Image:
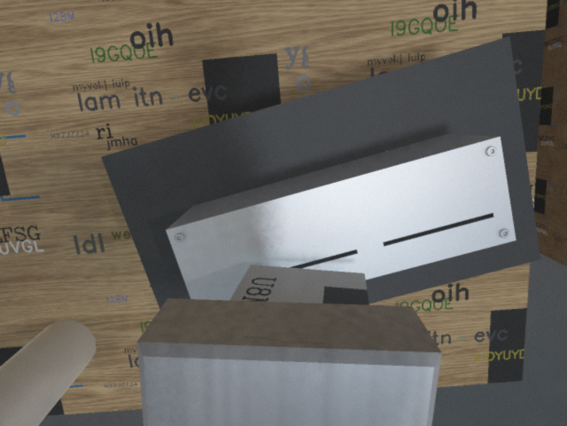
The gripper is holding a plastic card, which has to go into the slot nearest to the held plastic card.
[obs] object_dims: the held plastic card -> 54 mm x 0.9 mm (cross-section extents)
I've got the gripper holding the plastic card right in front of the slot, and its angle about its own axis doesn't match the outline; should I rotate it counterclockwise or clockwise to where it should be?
Rotate it 17° counterclockwise.

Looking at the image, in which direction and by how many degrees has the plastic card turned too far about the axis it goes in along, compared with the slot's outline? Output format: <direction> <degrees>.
clockwise 17

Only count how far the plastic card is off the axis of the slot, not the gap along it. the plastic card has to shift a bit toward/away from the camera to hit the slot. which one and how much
away, 2.5 mm

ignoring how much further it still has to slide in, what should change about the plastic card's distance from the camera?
make it farther

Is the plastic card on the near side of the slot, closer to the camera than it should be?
Yes

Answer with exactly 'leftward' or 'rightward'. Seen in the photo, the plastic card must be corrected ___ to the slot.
leftward

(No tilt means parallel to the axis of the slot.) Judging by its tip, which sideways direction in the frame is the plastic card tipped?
Right
